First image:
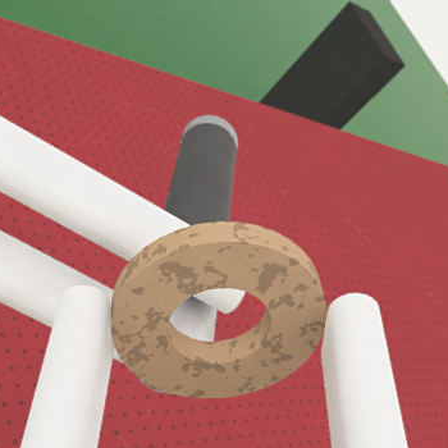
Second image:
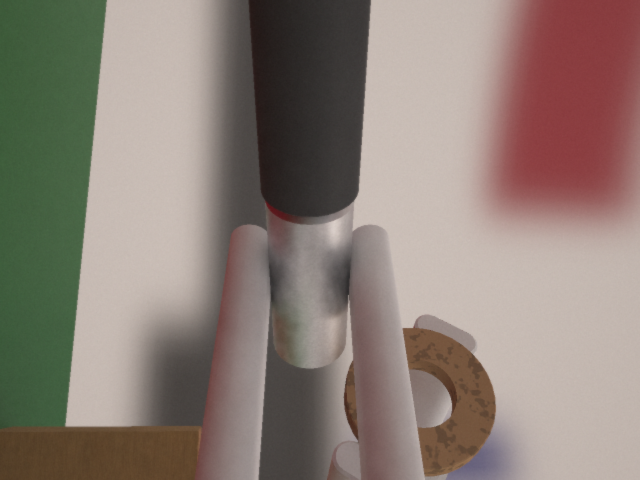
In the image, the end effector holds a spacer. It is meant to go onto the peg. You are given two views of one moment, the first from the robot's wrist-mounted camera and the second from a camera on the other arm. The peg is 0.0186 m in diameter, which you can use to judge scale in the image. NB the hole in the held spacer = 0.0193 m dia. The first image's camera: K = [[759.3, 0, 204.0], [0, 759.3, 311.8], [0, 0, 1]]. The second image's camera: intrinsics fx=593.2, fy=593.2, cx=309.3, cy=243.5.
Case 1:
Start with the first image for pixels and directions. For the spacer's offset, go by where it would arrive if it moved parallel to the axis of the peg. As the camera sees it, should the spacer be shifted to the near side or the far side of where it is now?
the far side
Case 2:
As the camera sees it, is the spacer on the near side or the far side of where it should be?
the near side
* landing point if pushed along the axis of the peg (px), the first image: (220, 268)
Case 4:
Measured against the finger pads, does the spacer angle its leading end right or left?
left
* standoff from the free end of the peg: 13 mm
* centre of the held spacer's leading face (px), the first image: (216, 305)
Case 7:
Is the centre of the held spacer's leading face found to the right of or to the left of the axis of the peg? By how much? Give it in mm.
right, 8 mm
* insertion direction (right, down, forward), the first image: [0.08, -0.58, 0.81]
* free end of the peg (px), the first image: (169, 369)
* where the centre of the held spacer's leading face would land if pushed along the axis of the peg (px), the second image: (426, 360)
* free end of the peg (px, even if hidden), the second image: (309, 344)
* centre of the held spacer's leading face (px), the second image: (420, 392)
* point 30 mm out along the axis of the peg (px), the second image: (309, 412)
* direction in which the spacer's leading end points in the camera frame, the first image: [-0.08, -0.68, 0.73]
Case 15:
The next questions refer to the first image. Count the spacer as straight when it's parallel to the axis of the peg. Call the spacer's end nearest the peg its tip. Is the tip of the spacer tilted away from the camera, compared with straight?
No
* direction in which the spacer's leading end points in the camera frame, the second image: [0.02, -0.62, -0.78]
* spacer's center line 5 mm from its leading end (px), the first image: (219, 323)
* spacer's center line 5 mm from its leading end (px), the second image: (417, 400)
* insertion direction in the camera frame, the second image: [0.00, -0.77, -0.64]
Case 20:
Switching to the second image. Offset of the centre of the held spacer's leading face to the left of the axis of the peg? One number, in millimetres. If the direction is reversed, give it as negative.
-30
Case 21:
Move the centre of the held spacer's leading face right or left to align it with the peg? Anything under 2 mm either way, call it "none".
left
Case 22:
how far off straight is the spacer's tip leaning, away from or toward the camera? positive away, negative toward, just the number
-11°
